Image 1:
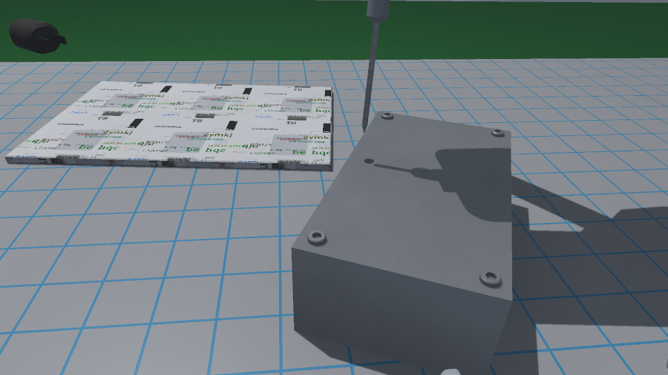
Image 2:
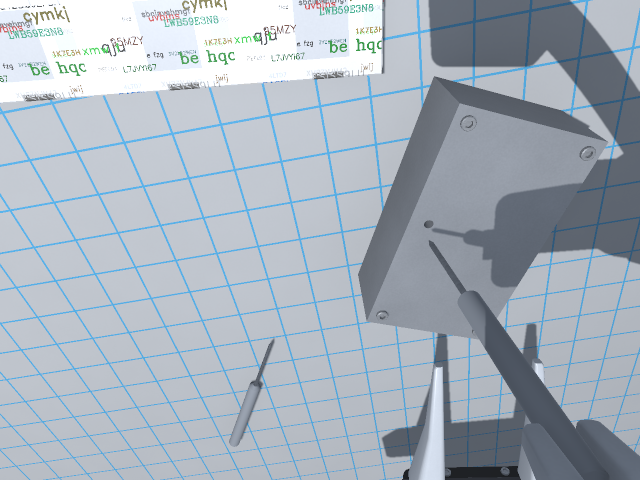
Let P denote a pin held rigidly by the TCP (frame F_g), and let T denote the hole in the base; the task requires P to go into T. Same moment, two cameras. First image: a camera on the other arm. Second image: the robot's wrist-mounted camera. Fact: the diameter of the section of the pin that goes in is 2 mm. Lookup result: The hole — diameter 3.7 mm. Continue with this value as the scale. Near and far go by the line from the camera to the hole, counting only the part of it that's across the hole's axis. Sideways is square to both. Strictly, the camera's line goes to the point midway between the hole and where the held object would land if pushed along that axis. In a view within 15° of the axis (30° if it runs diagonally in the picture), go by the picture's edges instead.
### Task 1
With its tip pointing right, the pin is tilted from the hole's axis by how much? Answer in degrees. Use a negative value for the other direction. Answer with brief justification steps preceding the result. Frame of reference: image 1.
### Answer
Tip at (363, 132)
30 mm back along its center line: (373, 46)
If it were straight, that would be at (369, 48)
The difference has a component of 4.0 px right
At about 3.09 px/mm, that's 4.0 / 3.09 = 1.3 mm
Its rear end leans asin(1.3 / 30) = 2° that way, so its tip points left
Answer: -2
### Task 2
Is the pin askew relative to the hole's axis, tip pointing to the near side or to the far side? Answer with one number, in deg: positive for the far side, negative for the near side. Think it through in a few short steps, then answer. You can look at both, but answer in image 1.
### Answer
If it were straight, the pin would be seen about 64° from end-on
It's seen about 71° from end-on
Its rear end leans 71 - 64 = 7° to the far side, so its tip points to the near side
Answer: -7
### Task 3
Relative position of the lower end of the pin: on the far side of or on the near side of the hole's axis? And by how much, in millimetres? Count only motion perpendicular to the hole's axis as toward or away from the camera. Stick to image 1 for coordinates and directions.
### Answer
0.0 mm
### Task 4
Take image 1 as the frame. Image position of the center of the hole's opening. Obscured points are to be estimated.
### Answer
(369, 161)
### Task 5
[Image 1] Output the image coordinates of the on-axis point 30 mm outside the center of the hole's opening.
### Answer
(375, 83)
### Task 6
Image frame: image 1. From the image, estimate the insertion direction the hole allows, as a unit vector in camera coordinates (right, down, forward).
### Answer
[-0.03, 0.84, 0.54]
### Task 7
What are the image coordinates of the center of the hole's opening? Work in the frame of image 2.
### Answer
(428, 224)
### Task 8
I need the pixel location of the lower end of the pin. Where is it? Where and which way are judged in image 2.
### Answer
(429, 240)
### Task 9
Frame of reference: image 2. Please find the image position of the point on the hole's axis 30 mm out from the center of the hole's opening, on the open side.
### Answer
(450, 271)
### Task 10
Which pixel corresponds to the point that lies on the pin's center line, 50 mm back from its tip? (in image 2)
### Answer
(483, 322)
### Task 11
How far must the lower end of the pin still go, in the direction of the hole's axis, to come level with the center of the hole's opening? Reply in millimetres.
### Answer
11.4 mm
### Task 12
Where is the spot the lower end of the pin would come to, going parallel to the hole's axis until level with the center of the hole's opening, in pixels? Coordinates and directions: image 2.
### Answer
(422, 224)
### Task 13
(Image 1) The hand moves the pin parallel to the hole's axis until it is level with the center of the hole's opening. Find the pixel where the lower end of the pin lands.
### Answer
(361, 160)
